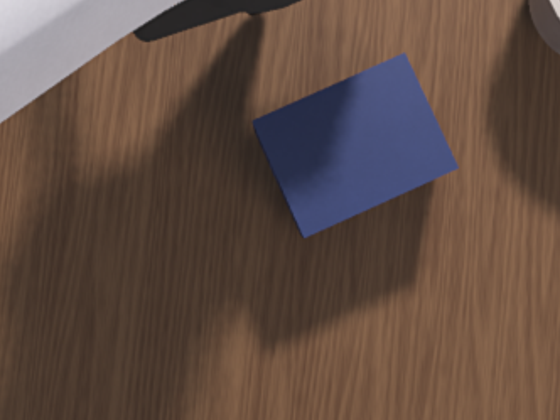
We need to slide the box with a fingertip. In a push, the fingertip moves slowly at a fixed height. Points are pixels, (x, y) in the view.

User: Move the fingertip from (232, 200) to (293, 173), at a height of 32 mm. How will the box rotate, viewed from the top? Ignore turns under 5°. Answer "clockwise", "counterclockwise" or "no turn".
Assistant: no turn
